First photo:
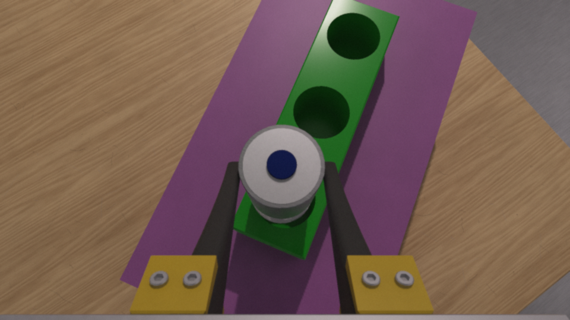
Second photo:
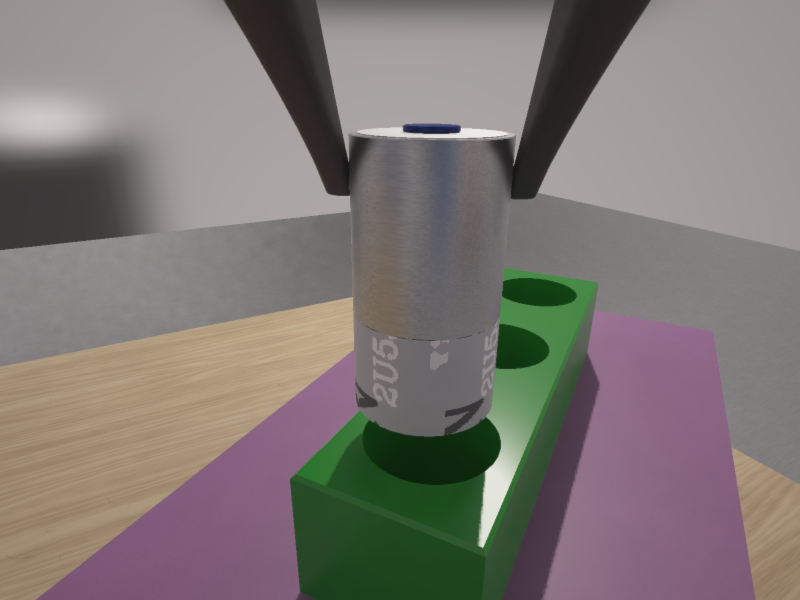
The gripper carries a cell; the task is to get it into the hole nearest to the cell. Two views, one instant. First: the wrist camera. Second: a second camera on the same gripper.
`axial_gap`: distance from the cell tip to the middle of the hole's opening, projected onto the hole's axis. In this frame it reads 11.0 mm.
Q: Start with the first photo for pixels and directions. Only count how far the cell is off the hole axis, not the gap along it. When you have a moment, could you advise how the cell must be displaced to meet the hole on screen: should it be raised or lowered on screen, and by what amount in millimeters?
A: Lowered, 1.0 mm
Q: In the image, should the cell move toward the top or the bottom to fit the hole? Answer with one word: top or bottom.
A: bottom
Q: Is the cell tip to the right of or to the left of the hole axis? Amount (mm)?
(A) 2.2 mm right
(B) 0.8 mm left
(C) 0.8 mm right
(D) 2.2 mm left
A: D
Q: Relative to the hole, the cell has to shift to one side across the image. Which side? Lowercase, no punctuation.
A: right
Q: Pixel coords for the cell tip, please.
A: (281, 192)
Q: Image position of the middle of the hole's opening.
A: (285, 197)
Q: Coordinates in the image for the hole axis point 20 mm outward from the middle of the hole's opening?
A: (285, 191)
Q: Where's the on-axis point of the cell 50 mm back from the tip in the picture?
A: (281, 171)
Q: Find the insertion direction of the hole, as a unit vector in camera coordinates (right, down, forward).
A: [0.00, 0.25, 0.97]
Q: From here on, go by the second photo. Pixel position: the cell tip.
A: (423, 395)
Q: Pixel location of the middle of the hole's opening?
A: (431, 436)
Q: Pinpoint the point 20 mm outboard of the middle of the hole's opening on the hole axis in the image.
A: (433, 365)
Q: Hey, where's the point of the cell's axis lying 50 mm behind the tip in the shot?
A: (429, 187)
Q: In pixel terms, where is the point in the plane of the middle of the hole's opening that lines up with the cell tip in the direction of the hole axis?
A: (422, 433)
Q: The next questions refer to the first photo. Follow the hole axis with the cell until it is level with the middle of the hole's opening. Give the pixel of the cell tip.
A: (281, 195)
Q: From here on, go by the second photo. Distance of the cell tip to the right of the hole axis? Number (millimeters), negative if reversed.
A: -2.2
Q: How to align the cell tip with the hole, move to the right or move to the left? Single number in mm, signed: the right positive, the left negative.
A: 2.2
